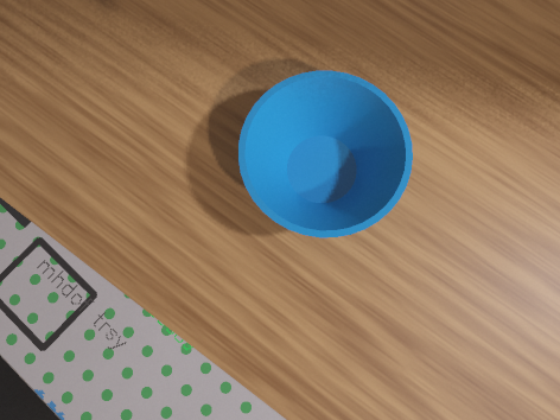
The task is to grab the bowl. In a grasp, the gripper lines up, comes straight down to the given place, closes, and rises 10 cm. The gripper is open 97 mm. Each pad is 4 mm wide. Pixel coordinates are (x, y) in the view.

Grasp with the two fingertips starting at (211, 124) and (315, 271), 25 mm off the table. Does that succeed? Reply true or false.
false
